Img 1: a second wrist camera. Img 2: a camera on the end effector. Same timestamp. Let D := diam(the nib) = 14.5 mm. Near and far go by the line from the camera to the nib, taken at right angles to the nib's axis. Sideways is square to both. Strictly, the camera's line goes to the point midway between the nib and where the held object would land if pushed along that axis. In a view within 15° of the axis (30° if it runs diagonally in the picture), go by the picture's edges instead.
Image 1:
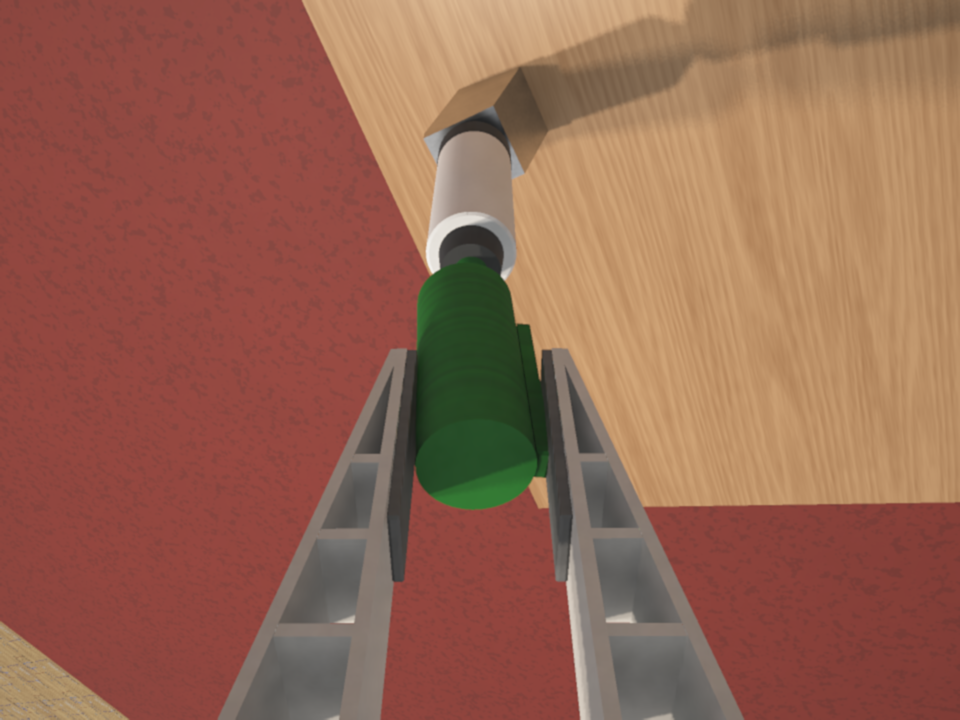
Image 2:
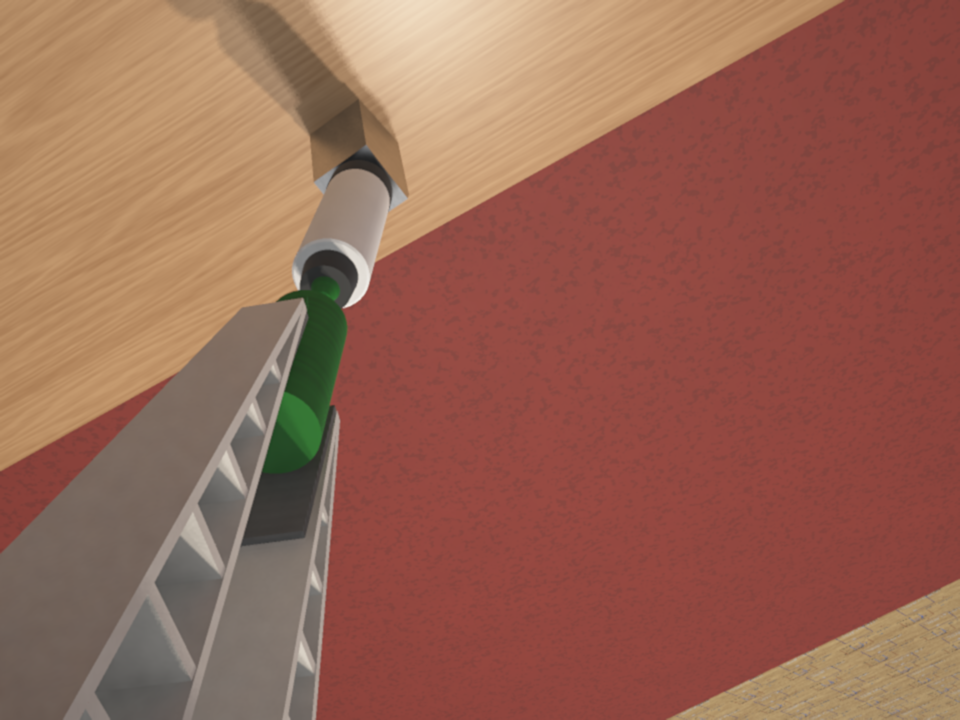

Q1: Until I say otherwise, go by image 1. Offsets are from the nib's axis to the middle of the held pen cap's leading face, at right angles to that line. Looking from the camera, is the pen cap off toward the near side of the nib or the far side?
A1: Near side
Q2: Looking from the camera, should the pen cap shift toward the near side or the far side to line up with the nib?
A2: Far side
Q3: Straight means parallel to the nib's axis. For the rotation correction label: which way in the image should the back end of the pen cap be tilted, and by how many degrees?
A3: Left, 3°
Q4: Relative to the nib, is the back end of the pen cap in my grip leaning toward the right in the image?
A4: Yes
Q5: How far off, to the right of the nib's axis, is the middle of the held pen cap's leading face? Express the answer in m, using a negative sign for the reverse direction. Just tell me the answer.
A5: -0.001
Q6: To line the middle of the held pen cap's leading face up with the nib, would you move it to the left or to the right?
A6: Right
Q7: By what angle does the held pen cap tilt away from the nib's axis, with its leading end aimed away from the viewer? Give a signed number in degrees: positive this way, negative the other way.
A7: -3
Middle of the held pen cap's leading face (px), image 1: (464, 303)
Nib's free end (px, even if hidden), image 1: (470, 283)
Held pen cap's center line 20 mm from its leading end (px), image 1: (468, 363)
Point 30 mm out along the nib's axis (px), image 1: (467, 362)
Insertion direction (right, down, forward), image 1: [0.01, -0.55, 0.84]
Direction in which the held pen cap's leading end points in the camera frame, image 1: [-0.05, -0.59, 0.81]
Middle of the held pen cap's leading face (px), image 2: (307, 325)
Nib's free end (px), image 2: (321, 299)
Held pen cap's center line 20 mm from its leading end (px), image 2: (294, 365)
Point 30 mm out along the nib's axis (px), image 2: (299, 362)
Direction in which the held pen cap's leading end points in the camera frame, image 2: [-0.03, -0.46, 0.89]
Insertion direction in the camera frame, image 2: [0.01, -0.52, 0.85]
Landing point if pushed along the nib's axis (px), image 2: (316, 303)
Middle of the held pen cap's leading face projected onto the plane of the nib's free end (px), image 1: (465, 276)
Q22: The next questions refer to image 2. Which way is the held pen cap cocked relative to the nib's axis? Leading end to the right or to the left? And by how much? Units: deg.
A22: 1 deg left
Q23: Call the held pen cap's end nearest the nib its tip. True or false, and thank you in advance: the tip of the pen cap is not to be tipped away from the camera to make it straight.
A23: True
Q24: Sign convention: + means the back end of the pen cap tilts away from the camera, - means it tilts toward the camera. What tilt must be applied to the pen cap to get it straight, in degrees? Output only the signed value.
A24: +4
